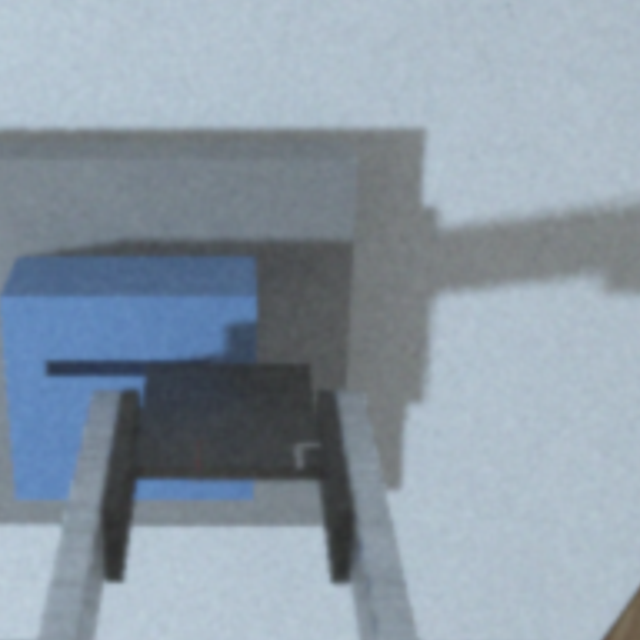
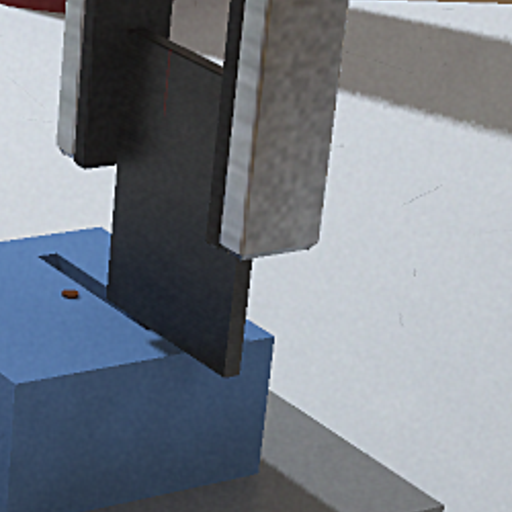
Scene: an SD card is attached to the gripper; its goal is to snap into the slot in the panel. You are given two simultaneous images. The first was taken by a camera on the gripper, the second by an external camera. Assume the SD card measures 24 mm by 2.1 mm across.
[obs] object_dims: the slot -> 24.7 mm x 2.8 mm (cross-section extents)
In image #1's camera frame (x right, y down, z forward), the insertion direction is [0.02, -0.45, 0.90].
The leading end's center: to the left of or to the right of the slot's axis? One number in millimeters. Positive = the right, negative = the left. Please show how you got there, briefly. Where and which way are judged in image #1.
Leading end at [227, 369], slot at [127, 368]
Gap along the axis ≈ 0.2 mm
Pushed straight in, it lands at [227, 369]
Its miss has a component of 100.2 px to the right
Scale that way ≈ 6.73 px/mm
Offset = 100.2 / 6.73 = 14.9 mm
=> 14.9

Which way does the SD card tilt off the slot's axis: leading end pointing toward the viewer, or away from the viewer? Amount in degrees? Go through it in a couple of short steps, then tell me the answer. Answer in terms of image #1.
Leading end at [227, 369]
30 mm back along its center line: [227, 466]
If it were straight, that would be at [227, 466]
The difference has a component of 0.0 px away from the viewer
At about 6.89 px/mm, that's 0.0 / 6.89 = 0.0 mm
Its rear end leans asin(0.0 / 30) = 0° that way
=> 0°
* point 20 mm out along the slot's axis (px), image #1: [116, 429]
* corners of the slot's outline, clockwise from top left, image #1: [44, 359], [210, 360], [210, 377], [45, 376]
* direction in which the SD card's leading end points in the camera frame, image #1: [0.02, -0.45, 0.90]
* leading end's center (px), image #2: [170, 336]
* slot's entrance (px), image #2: [100, 290]
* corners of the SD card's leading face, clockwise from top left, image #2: [105, 299], [121, 297], [239, 376], [223, 379]
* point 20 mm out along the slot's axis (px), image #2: [114, 126]
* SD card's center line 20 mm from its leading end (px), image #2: [186, 166]
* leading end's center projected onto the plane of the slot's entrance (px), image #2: [170, 338]
